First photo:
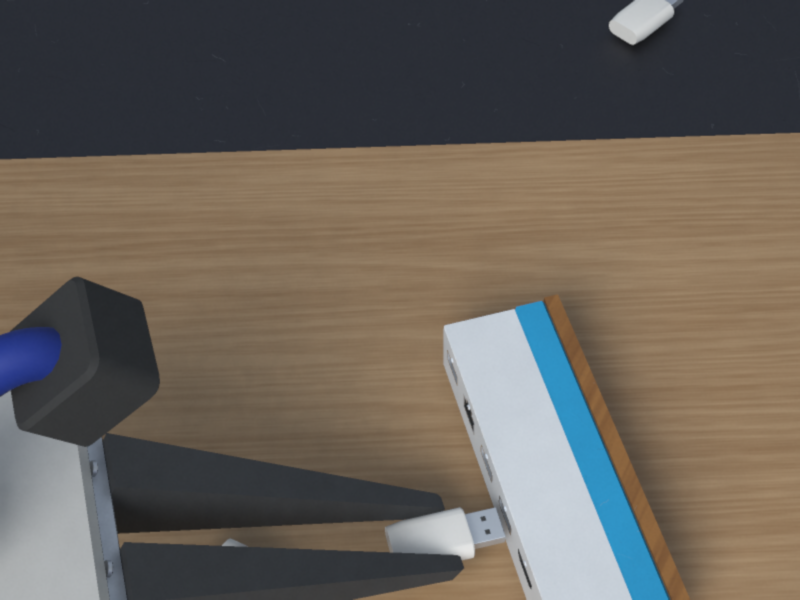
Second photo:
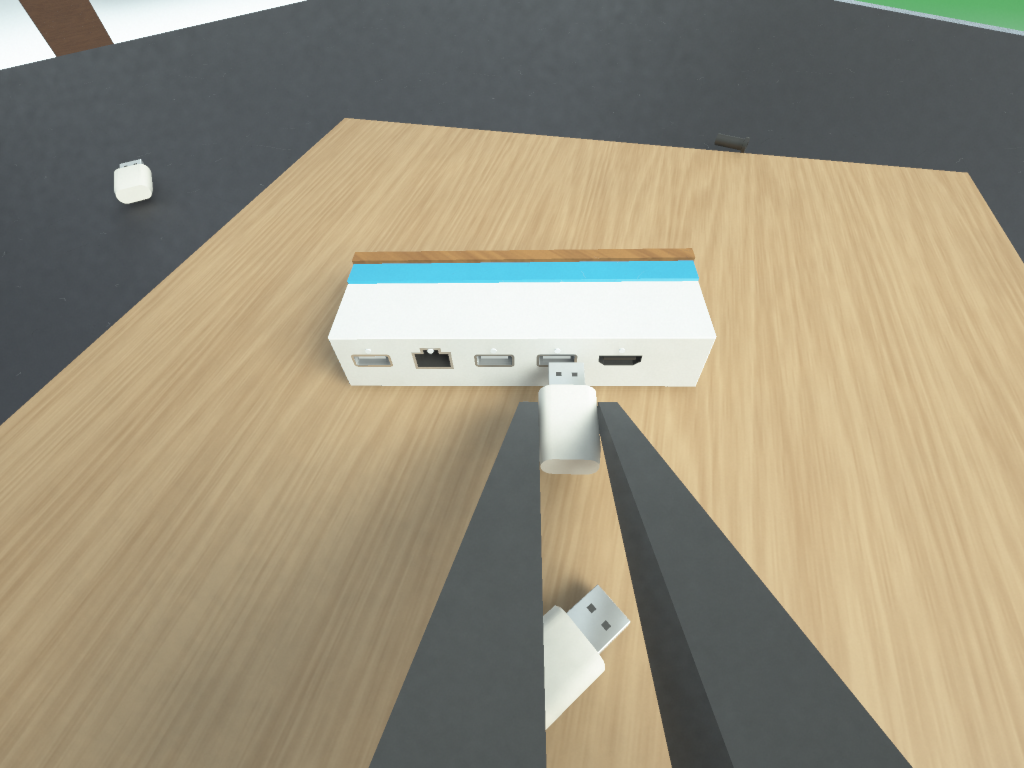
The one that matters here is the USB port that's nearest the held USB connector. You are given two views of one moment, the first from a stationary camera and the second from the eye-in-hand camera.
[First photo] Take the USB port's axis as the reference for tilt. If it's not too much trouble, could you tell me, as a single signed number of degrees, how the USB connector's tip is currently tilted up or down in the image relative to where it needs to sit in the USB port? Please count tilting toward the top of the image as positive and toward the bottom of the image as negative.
-2°
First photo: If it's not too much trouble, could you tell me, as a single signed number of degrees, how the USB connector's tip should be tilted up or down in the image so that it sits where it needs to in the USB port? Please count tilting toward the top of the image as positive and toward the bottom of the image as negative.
+2°
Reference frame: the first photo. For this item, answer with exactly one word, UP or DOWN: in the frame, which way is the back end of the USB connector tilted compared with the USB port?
UP
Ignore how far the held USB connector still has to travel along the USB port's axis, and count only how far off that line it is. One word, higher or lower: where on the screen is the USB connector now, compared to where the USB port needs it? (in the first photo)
lower
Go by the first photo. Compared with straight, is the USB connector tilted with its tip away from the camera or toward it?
It's tilted with its tip away from the camera.
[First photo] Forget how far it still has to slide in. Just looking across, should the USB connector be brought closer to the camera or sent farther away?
farther away
